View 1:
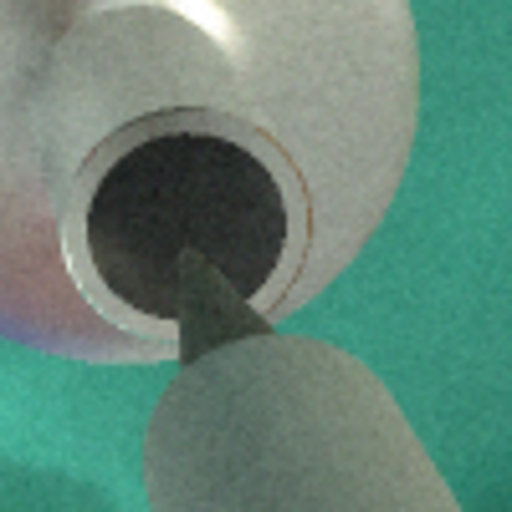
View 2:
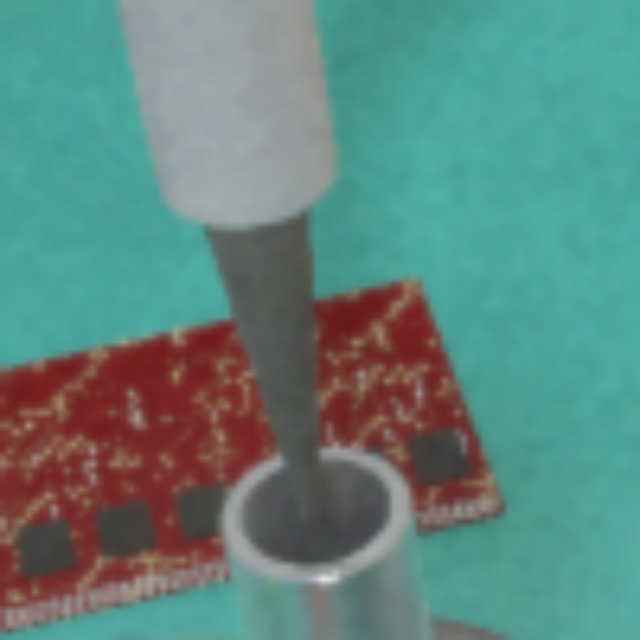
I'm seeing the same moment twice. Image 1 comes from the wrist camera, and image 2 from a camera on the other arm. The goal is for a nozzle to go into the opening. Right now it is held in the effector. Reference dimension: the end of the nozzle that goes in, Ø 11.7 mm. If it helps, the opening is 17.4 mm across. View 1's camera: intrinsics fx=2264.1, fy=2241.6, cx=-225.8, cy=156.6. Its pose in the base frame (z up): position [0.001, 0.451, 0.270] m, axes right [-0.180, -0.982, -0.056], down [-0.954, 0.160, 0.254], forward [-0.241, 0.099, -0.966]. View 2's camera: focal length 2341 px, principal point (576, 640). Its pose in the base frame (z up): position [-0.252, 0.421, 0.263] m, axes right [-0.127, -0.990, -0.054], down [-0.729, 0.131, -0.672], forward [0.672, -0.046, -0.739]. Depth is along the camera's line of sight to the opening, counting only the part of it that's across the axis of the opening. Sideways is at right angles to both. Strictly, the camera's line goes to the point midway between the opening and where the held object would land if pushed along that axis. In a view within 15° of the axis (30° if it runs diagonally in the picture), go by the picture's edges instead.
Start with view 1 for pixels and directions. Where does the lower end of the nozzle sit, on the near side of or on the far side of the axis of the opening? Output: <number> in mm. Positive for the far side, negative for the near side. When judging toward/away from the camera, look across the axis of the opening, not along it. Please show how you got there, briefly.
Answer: View 1: tip at (189, 259), opening at (186, 227)
View 2: tip at (313, 519), opening at (315, 510)
Let g be the gap along the axis, d the offset away from view 1's camera, and s the offset to the right in view 1
s ≈ -0.8 mm
In view 1 it looks 2.7 mm out along the axis: 0.31 g + 0.95 d + 0.01 s = 2.7
In view 2 it looks -1.0 mm out along the axis: 0.72 g - 0.68 d + 0.11 s = -1.0
Solving: g = 1.1 mm, d = 2.5 mm
=> 2.5
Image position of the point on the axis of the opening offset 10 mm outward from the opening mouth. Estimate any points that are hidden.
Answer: (200, 261)
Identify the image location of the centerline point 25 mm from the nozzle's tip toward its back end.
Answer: (228, 351)
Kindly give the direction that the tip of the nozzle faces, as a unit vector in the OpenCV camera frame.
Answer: [0.06, -0.24, 0.97]
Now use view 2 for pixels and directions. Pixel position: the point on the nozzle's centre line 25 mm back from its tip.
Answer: (281, 347)
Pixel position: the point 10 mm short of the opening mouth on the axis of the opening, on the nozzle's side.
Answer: (303, 445)
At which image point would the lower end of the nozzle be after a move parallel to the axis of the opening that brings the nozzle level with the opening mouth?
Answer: (315, 526)
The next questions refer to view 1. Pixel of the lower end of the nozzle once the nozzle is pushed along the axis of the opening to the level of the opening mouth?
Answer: (187, 255)
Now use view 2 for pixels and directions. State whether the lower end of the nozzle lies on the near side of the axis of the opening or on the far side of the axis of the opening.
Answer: near side
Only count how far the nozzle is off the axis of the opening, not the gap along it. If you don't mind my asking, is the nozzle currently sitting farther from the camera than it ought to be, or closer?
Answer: closer
